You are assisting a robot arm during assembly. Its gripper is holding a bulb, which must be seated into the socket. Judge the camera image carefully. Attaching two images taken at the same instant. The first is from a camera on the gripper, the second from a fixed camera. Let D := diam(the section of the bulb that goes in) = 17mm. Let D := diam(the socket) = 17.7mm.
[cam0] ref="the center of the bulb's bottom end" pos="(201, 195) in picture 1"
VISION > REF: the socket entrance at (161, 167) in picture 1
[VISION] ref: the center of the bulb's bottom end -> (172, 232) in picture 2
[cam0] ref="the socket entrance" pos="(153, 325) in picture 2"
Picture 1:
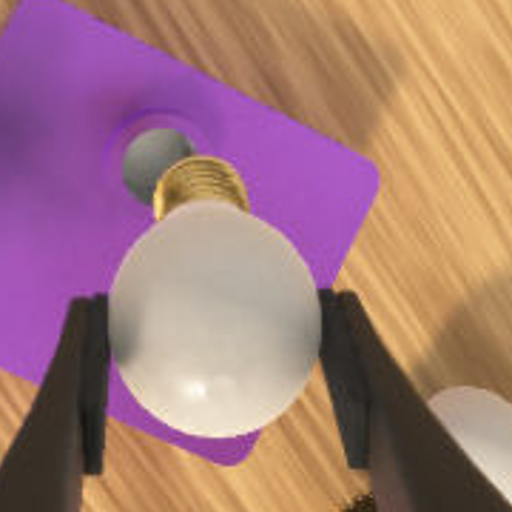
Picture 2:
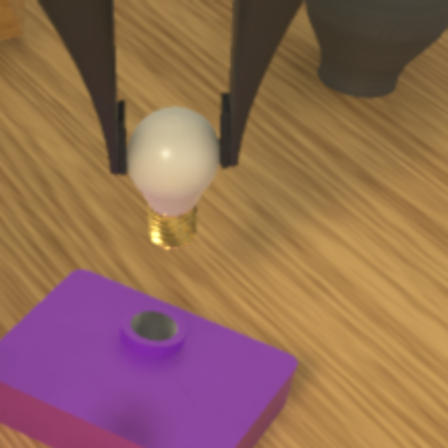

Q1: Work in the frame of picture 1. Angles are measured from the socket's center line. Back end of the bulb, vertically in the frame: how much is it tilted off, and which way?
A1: 13°, down
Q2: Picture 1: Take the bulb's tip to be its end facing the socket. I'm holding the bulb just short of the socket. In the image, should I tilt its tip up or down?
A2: Down
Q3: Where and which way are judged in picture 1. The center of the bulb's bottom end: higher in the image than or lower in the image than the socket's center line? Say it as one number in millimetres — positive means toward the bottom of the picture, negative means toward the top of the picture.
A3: -4.0
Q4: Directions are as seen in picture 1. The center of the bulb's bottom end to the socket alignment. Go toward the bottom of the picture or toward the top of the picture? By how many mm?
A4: Down, 4.0 mm
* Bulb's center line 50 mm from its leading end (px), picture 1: (220, 383)
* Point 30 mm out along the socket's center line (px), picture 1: (189, 205)
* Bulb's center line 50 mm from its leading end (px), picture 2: (173, 123)
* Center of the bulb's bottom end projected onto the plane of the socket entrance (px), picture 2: (155, 319)
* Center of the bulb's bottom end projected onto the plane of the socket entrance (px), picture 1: (163, 149)
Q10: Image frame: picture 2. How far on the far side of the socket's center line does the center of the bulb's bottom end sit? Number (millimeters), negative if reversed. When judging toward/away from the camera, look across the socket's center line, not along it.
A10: 4.0
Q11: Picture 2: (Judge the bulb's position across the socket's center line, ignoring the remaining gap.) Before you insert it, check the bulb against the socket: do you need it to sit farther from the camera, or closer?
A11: Closer
